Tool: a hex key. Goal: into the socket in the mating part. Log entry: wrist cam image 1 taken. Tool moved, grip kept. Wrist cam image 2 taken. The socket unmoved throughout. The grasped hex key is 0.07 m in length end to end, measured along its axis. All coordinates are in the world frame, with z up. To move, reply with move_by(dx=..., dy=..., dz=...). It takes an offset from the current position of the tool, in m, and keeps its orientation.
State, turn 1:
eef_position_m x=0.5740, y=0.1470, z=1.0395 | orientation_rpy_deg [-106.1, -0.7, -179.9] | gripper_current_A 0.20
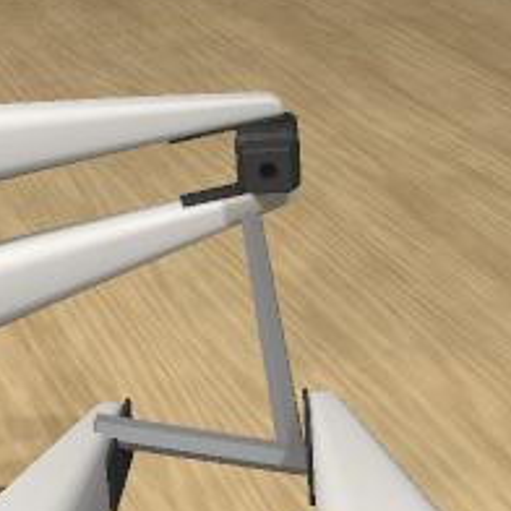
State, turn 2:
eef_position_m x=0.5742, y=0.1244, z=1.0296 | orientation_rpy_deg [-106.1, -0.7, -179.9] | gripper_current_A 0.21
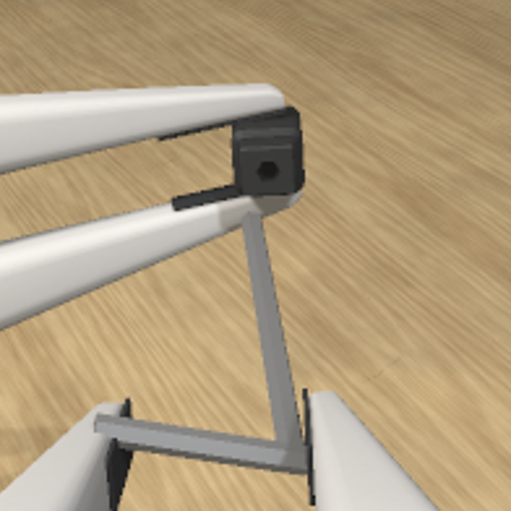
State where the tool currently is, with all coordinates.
x=0.5742, y=0.1244, z=1.0296
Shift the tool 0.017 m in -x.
move_by(dx=-0.0170, dy=0.0000, dz=0.0000)
